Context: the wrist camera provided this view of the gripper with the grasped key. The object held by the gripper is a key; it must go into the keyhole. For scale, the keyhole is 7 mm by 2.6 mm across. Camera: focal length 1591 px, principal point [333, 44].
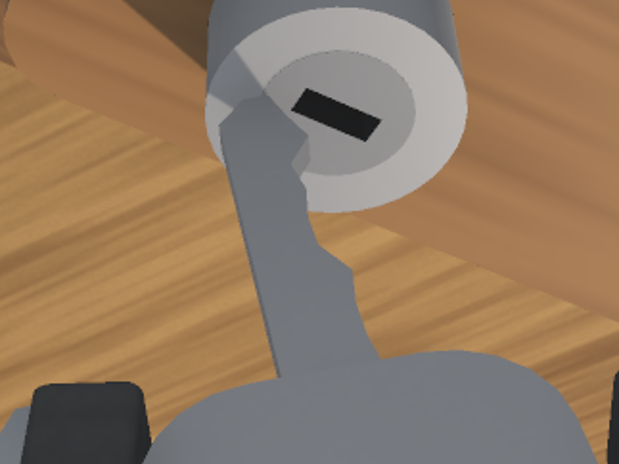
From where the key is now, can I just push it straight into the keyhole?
Not yet. Swing the key's back end 9 degrees to the left and 4 degrees further from the camera, pivoting on its leading end. Turn it 32 degrees clockwise, as seen from its back end. Shift the key 6.4 mm to the right and 1.1 mm further from the camera. Then guide it straight in.
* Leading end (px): [256, 109]
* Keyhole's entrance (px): [336, 114]
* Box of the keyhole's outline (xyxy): [290, 87, 382, 141]
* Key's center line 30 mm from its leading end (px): [331, 367]
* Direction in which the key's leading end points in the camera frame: [-0.20, -0.52, 0.83]
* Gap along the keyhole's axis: 0.4 mm
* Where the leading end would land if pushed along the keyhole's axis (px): [256, 106]
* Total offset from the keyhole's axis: 6.5 mm
